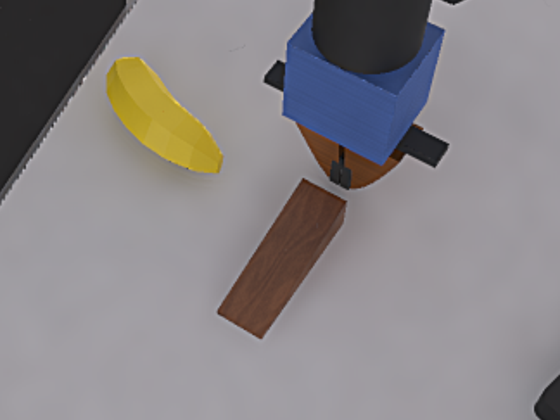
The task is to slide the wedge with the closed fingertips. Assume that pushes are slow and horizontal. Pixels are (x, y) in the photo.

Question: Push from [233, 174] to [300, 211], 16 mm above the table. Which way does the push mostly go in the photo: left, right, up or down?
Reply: right

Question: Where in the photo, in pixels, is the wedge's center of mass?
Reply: [292, 245]

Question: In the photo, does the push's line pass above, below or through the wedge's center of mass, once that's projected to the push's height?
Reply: Above it

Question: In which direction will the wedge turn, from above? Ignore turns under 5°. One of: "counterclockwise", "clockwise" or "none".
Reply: clockwise
